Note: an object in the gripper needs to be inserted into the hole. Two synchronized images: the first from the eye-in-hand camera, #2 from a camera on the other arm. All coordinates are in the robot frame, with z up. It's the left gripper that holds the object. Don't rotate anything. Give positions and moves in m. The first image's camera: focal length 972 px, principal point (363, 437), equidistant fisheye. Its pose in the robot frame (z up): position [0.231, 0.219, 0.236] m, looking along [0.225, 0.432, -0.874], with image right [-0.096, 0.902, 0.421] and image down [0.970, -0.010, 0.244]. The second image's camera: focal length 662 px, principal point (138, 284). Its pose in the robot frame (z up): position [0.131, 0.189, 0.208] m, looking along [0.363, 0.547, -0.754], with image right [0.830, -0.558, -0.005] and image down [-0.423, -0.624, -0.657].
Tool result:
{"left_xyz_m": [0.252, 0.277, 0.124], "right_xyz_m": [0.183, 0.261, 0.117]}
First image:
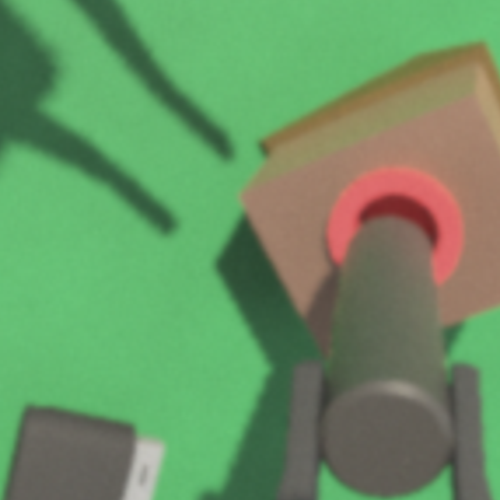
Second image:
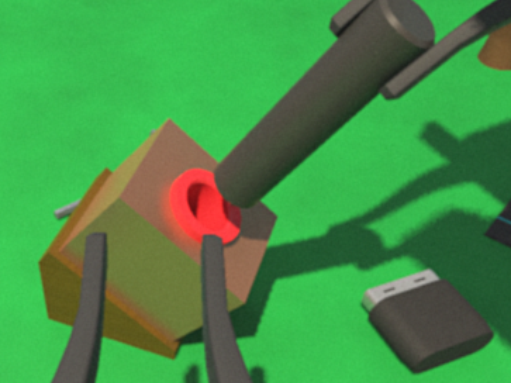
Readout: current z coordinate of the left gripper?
0.124
